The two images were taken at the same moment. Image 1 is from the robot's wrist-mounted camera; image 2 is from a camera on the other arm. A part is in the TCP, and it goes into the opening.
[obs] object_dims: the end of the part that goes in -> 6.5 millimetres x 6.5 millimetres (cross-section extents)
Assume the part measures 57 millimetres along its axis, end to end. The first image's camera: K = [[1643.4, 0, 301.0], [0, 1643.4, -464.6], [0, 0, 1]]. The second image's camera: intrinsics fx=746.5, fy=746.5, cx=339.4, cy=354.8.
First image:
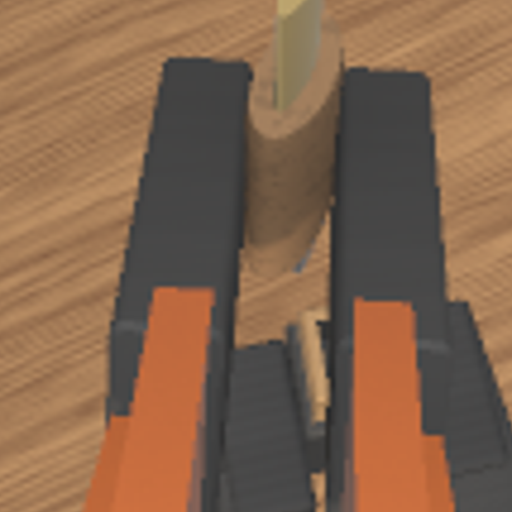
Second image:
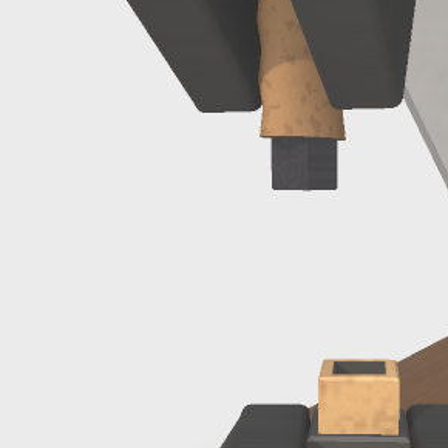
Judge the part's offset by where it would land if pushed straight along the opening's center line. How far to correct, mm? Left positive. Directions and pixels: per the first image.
-8.8 mm
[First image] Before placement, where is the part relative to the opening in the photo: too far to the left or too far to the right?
It's too far to the left.
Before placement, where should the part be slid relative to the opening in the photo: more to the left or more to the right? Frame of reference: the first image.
It should be slid more to the right.
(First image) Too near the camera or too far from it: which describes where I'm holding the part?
Too far from it.
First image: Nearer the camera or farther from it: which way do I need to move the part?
Nearer the camera.
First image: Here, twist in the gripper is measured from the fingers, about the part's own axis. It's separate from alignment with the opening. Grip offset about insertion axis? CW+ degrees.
+22.0°
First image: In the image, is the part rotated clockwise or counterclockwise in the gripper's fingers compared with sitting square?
clockwise
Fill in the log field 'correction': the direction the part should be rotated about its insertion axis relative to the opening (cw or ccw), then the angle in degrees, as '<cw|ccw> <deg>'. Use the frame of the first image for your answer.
ccw 35.1
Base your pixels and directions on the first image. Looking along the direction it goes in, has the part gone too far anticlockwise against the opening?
No
